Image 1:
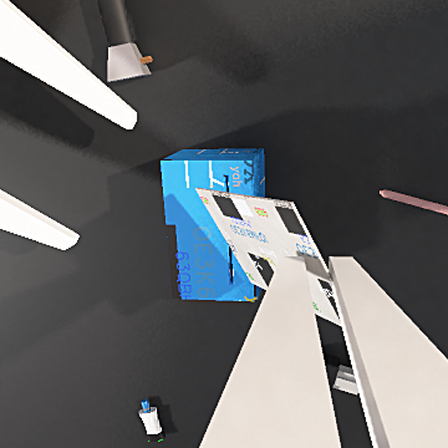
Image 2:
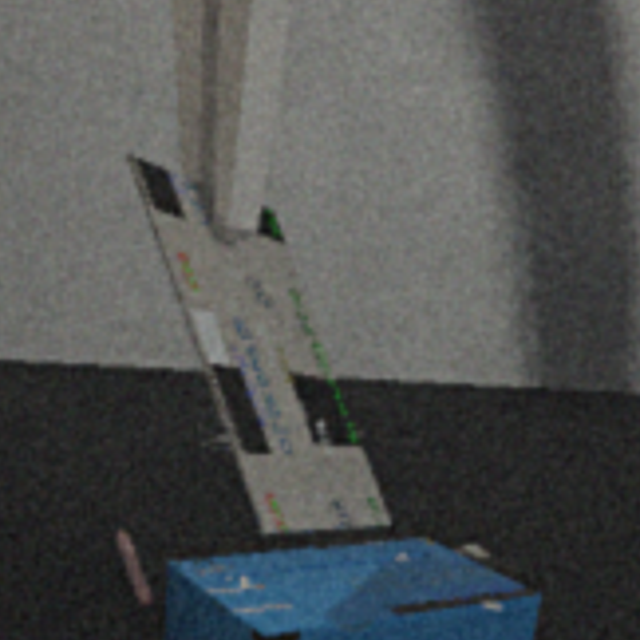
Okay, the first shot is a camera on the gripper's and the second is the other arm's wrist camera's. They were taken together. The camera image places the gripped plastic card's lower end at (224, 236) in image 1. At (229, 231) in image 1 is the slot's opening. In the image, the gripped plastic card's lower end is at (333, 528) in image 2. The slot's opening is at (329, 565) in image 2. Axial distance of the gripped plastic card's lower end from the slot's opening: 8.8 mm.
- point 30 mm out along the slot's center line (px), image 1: (213, 251)
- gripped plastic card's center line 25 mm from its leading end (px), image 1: (247, 244)
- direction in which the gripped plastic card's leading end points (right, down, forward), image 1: [-0.48, -0.12, 0.87]
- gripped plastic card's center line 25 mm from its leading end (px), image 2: (295, 426)
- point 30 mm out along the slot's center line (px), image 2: (342, 435)
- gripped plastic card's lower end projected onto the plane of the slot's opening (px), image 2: (329, 565)
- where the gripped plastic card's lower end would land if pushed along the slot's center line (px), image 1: (228, 231)

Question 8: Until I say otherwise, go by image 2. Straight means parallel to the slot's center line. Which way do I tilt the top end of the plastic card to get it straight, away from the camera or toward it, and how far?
Toward the camera, 28 degrees

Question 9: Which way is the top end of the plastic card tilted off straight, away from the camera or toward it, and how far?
Away from the camera, 28 degrees

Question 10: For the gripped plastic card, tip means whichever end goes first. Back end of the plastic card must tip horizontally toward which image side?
Right

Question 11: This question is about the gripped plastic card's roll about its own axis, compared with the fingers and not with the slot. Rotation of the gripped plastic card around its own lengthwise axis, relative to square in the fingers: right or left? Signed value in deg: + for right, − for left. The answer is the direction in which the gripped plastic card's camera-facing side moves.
32

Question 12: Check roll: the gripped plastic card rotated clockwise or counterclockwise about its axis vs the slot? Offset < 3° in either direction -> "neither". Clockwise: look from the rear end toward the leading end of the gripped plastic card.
counterclockwise

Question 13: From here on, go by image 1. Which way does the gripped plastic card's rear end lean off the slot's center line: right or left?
right

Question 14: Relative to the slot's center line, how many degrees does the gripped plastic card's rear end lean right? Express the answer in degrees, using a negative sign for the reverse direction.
36
